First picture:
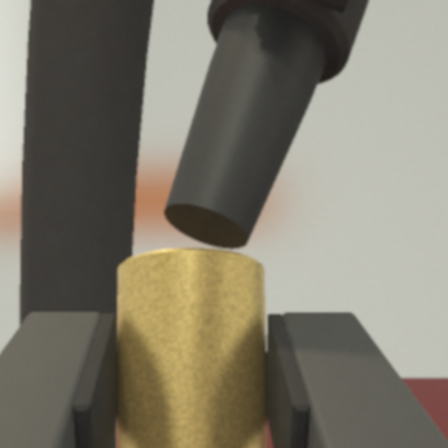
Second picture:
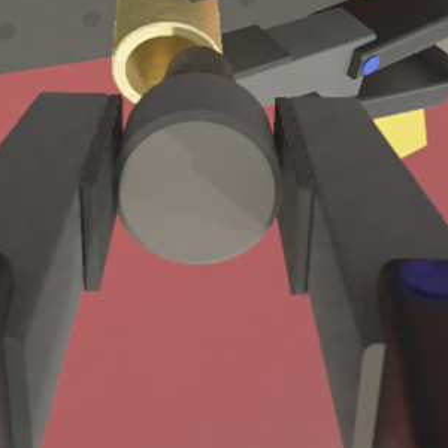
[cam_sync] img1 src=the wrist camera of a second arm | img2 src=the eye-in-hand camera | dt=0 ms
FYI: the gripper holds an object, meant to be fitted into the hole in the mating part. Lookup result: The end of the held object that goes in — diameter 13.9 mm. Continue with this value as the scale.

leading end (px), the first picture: (205, 227)
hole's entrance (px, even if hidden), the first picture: (191, 268)
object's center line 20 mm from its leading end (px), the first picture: (257, 89)
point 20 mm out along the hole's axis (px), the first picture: (191, 121)
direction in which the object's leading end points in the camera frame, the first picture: [-0.34, 0.92, -0.21]
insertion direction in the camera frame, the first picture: [0.00, 0.99, -0.14]
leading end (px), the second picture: (199, 78)
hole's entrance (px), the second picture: (167, 70)
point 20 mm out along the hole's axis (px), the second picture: (168, 152)
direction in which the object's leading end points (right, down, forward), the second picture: [0.00, -0.37, 0.93]
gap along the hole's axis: 4 mm
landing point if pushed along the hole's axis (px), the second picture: (198, 64)
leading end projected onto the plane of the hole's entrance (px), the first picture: (206, 257)
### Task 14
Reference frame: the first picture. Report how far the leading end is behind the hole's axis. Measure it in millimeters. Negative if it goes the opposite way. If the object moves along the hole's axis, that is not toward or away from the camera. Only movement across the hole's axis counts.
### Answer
-5
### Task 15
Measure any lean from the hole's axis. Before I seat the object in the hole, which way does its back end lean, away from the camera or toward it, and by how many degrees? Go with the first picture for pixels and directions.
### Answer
Away from the camera, by 5 degrees.
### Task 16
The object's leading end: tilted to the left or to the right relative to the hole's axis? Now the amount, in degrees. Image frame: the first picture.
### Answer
20 deg left
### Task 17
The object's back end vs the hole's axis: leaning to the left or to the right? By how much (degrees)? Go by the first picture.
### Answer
20 deg right
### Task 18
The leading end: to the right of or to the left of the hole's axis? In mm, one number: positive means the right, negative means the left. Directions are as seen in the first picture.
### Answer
2
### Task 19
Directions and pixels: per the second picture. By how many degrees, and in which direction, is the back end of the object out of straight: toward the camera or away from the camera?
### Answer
20°, toward the camera
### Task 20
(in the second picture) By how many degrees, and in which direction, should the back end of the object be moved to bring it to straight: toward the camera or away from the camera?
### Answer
20°, away from the camera
